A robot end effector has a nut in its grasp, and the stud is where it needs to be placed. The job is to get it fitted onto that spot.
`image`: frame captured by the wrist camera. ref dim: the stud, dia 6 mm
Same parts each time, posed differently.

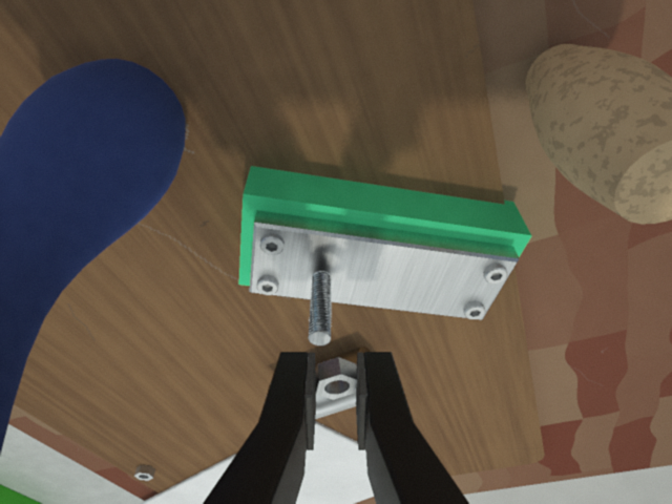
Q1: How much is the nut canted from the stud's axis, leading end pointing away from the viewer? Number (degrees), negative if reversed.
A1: 0
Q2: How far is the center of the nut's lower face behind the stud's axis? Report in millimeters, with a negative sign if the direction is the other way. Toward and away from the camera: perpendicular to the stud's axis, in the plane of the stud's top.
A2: 3.0
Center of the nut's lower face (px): [334, 369]
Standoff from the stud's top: 7.1 mm

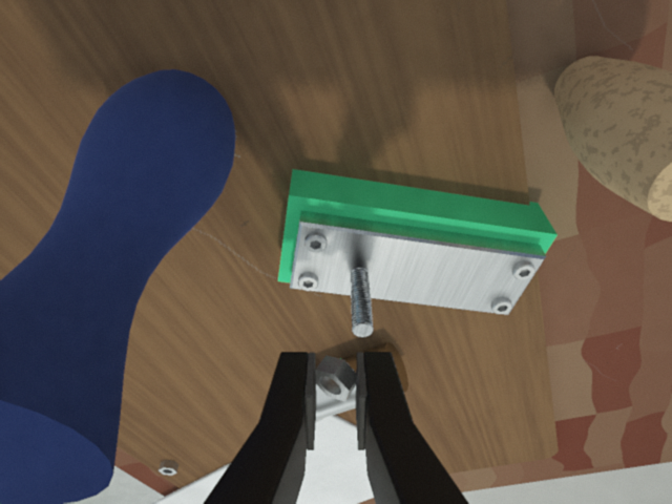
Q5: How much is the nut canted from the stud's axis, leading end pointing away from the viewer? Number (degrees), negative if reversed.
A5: 2
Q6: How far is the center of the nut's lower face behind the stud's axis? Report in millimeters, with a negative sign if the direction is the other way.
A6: -1.7
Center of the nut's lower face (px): [341, 370]
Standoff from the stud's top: 13.9 mm

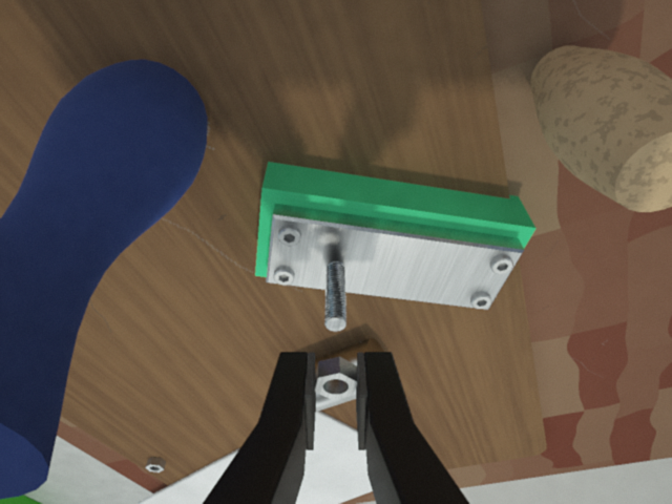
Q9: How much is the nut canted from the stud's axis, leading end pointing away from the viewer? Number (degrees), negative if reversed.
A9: 3
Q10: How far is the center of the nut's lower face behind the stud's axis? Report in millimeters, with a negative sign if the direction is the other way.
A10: 1.2
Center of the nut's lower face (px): [335, 369]
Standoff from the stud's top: 13.5 mm
